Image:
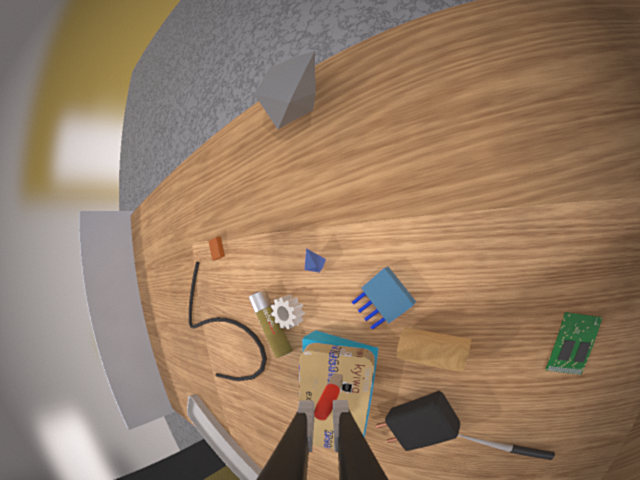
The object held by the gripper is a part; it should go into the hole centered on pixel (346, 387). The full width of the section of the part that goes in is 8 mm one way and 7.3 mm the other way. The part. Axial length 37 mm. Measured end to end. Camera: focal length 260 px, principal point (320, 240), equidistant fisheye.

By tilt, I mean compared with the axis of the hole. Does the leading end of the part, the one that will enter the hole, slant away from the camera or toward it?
toward
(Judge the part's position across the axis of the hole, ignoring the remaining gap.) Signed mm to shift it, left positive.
-8.3 mm
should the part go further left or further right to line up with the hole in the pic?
further right
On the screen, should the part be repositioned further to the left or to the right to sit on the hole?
It should be repositioned further to the right.
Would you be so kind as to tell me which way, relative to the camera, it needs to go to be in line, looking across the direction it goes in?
Away from the camera
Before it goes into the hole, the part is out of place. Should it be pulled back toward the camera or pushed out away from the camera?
Pushed out
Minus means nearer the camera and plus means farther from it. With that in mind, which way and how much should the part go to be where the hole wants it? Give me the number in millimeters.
+21.4 mm
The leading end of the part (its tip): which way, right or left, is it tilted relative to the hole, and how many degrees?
Right, 4°
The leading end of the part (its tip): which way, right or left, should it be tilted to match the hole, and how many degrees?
Left, 4°
